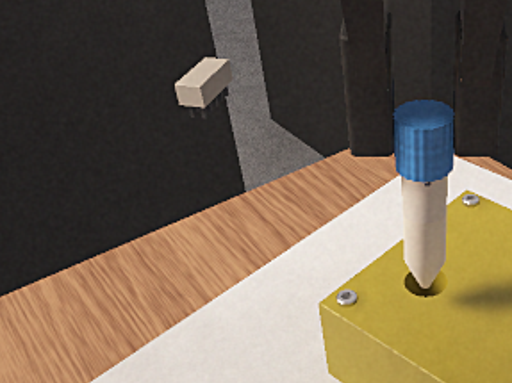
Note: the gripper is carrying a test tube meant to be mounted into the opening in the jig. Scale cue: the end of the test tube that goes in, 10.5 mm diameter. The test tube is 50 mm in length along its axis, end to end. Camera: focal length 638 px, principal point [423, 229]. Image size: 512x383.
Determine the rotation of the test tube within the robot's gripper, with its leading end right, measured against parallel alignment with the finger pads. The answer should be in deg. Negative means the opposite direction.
0
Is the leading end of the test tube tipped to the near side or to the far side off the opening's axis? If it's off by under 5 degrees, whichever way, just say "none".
none
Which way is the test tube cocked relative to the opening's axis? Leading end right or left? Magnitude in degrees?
0 degrees
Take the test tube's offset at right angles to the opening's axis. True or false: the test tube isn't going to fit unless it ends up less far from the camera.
False
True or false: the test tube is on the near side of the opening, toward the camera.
True
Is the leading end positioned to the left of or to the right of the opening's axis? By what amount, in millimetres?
0 mm
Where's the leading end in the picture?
[425, 284]
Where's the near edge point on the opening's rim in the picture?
[425, 297]
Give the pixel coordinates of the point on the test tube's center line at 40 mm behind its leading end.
[424, 153]
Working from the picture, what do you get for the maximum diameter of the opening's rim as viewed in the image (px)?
44 px
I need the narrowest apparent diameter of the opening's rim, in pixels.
30 px
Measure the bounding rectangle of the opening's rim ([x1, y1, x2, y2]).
[404, 266, 447, 297]
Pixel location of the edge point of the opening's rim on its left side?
[404, 281]
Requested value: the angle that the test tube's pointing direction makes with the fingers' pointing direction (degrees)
3 degrees
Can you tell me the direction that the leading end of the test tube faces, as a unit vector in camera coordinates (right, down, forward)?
[0.01, 0.78, 0.63]
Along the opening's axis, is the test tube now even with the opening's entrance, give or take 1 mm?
no
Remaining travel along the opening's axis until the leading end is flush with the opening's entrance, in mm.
7 mm
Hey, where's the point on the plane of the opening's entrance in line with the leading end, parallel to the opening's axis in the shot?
[425, 304]
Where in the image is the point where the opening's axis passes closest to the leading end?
[425, 262]
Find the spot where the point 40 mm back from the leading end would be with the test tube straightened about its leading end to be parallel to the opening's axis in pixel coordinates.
[425, 153]
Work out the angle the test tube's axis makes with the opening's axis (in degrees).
0 degrees
